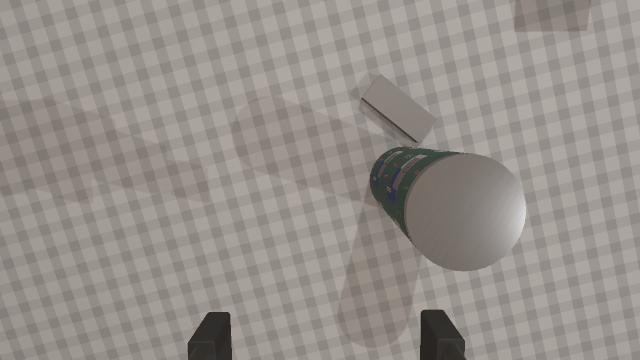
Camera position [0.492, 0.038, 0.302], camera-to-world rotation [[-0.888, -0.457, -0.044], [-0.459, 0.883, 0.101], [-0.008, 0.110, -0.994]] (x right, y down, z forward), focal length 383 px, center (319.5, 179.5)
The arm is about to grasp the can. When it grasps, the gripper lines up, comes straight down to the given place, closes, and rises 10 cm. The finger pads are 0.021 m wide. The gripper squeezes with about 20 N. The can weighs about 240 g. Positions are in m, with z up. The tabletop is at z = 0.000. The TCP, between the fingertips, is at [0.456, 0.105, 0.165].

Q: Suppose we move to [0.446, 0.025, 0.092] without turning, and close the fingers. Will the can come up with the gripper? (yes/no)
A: no

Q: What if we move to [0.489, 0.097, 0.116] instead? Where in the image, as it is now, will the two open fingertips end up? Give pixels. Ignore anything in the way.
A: [200, 247] and [343, 245]

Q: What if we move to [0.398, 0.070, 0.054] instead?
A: [372, 246] and [480, 244]
